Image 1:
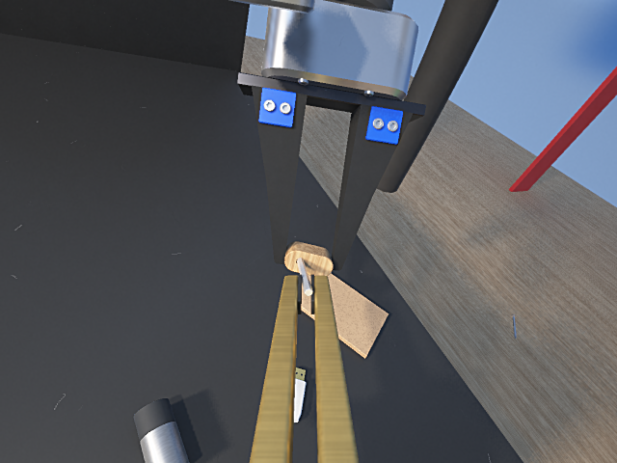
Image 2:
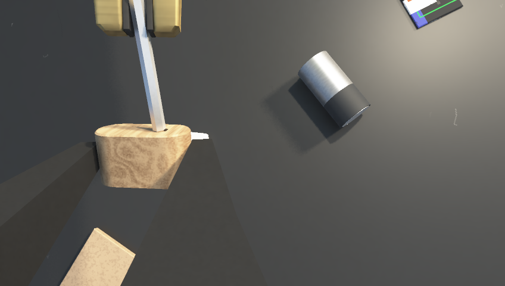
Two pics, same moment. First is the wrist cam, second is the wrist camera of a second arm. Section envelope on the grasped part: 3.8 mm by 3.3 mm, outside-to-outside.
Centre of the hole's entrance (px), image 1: (299, 261)
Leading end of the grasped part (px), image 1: (300, 260)
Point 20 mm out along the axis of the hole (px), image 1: (300, 277)
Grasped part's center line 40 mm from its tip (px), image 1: (307, 289)
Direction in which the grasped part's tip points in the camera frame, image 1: [-0.11, -0.23, 0.97]
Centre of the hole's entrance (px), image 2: (160, 130)
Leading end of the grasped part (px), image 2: (159, 130)
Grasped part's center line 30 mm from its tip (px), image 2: (140, 22)
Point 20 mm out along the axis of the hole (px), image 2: (154, 60)
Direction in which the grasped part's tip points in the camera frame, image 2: [0.08, 0.93, 0.37]
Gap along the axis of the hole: 0 mm
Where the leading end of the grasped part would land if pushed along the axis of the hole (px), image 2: (159, 130)
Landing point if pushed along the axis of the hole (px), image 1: (300, 260)
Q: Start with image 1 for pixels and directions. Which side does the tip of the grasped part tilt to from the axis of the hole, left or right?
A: Left
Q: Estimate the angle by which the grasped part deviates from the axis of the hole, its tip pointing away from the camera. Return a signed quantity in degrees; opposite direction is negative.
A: 4
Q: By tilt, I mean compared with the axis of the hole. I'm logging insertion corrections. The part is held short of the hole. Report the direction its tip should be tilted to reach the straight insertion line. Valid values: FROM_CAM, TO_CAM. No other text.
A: TO_CAM
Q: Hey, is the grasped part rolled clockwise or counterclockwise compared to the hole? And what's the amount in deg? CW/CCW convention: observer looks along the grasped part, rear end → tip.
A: Hard to tell from this view: somewhere between 6 deg clockwise and 32 deg counterclockwise. A closer look or another angle would help.
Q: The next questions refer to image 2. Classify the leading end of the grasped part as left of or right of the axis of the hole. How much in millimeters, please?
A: 0 mm
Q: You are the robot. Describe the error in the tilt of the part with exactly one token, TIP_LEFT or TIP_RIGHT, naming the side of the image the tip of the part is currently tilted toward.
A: TIP_RIGHT
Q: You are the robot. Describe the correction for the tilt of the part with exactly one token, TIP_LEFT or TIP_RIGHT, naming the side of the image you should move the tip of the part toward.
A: TIP_LEFT
